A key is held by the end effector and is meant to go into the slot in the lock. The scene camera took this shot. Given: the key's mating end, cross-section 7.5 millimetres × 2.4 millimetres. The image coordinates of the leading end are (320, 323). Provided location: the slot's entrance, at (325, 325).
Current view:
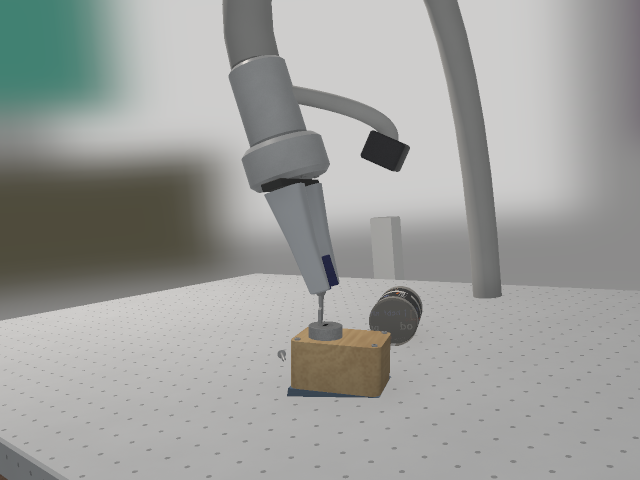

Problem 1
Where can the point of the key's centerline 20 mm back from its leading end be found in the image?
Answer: (321, 298)
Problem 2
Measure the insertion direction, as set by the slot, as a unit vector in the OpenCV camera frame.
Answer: [-0.01, 1.00, 0.09]
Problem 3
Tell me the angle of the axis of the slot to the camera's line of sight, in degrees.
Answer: 76.6 degrees
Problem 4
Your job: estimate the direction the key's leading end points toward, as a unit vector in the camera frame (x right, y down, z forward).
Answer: [-0.03, 1.00, 0.00]
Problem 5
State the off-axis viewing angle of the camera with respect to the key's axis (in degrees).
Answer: 81.5 degrees
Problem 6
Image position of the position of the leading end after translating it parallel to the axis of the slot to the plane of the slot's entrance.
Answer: (320, 328)
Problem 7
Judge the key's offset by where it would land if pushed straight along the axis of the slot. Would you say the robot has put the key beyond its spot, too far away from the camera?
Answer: No
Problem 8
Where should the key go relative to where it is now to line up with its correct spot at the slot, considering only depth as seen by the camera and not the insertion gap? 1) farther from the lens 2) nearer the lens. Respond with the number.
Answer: 1
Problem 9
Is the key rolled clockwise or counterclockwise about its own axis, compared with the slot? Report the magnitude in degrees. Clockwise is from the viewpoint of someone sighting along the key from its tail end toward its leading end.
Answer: Unclear from this view: probably between 31.0 degrees clockwise and 19.0 degrees counterclockwise. I'd look again from closer, or from another side.
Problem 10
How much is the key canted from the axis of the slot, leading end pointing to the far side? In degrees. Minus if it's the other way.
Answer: -4.8
